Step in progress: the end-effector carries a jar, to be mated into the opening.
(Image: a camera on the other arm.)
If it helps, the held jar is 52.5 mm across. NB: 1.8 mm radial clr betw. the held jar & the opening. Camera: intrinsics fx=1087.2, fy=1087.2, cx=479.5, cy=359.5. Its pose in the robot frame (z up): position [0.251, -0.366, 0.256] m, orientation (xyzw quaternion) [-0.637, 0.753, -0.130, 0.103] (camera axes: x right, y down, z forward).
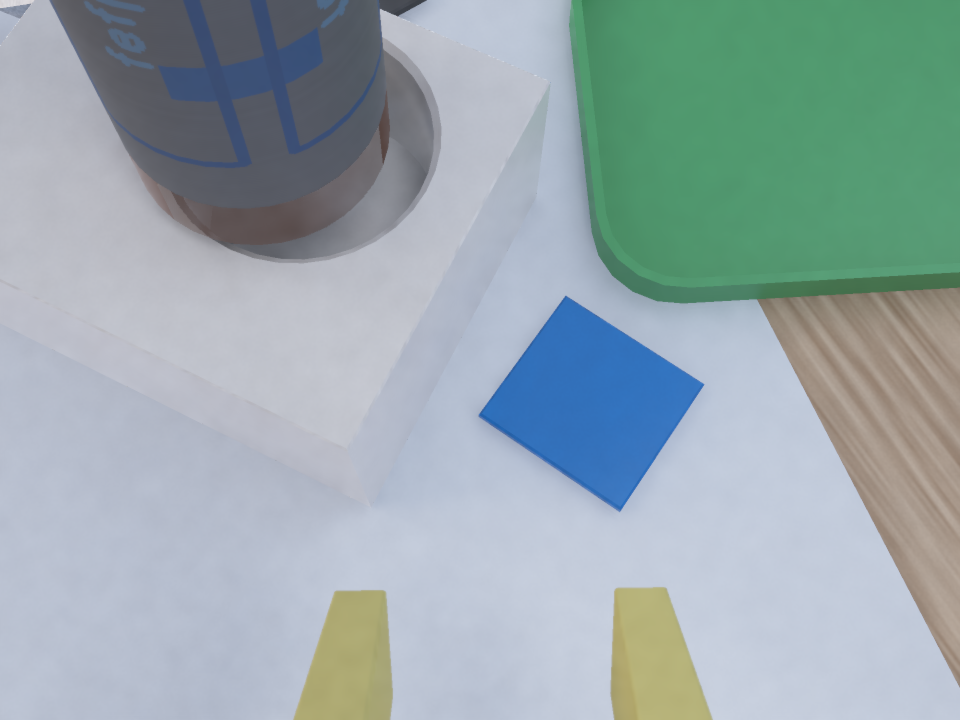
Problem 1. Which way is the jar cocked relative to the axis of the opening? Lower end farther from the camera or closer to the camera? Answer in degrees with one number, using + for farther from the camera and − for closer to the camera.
-1
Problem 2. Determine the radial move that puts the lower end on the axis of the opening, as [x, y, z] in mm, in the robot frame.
[1.3, -7.4, 0.0]
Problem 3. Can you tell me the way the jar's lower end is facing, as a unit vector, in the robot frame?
[-0.03, 0.02, -1.00]
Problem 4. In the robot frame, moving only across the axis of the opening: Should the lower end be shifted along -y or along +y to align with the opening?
-y
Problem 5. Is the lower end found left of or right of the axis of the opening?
left
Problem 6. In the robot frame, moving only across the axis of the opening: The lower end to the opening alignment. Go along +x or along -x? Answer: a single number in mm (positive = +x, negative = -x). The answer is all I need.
1.3
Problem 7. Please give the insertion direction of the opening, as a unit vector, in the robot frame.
[0.00, 0.00, -1.00]
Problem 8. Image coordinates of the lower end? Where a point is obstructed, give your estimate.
x=263, y=136
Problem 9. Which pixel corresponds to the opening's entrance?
x=301, y=135
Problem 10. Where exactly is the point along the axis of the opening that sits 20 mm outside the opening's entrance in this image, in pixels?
x=286, y=81
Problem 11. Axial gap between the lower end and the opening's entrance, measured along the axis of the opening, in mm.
3.7 mm
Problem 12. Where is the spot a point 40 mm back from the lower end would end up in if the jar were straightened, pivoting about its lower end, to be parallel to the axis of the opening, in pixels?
x=222, y=15
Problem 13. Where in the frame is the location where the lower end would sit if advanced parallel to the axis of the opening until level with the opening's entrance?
x=267, y=145
